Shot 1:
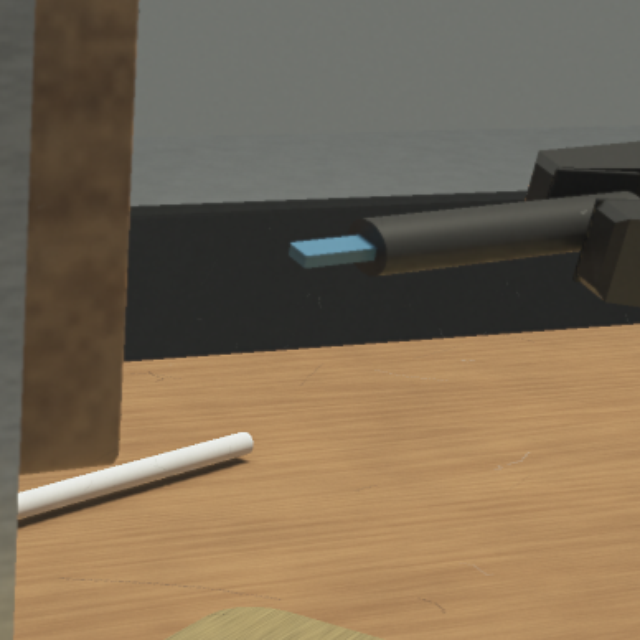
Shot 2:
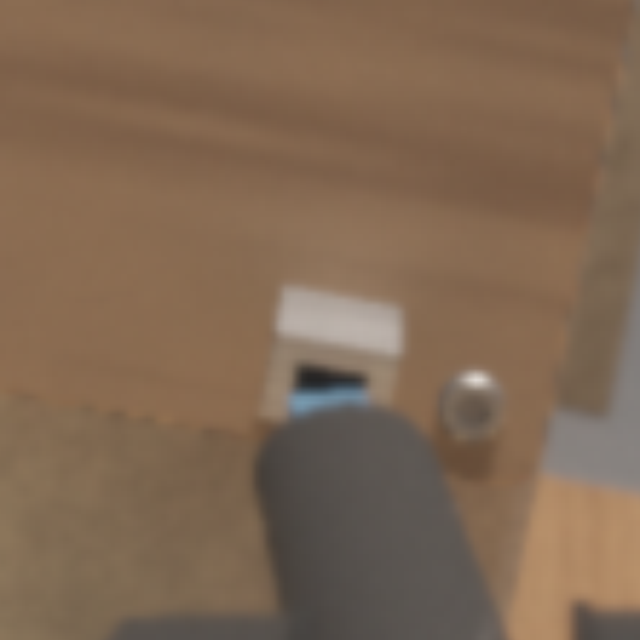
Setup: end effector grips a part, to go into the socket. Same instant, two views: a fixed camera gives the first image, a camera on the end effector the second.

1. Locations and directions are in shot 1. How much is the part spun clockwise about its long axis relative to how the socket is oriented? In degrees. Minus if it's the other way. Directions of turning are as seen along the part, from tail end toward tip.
-12
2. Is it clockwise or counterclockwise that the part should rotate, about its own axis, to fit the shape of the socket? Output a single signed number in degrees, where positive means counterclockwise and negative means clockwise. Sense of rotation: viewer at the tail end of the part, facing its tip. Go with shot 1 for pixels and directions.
-12
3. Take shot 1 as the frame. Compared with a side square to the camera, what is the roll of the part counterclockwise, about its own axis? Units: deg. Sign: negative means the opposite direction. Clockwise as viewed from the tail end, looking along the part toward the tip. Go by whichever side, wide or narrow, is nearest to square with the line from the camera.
+29
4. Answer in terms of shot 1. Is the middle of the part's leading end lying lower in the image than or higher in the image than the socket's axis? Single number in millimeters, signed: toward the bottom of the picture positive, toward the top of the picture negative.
-5.8
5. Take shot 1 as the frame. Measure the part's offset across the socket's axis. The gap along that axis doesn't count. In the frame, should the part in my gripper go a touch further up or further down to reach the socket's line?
down
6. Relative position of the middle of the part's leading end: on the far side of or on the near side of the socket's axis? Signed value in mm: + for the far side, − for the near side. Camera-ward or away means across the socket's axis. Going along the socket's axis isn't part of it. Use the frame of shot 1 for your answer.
-2.4
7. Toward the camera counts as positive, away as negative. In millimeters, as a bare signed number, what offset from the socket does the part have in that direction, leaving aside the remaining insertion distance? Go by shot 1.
2.4
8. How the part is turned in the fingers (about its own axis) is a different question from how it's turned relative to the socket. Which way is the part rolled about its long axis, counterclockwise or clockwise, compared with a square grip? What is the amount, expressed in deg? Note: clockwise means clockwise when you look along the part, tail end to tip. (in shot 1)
0°
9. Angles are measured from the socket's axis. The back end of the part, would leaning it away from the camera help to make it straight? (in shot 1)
No
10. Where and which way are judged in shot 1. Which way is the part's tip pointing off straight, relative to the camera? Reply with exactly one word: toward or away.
toward
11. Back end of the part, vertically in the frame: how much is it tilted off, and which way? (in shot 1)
2°, up
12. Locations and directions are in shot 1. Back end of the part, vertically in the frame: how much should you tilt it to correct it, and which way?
2°, down
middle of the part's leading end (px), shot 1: (297, 255)
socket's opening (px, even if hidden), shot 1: (106, 313)
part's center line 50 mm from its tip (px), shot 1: (576, 223)
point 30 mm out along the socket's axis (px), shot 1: (310, 297)
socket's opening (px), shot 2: (330, 385)
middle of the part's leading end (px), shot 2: (326, 408)
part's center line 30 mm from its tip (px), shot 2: (381, 592)
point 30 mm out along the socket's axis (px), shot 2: (317, 531)
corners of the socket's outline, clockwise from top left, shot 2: (297, 361), (369, 374), (362, 410), (290, 397)
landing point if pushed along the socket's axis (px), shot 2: (336, 292)
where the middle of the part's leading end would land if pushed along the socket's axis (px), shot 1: (110, 267)
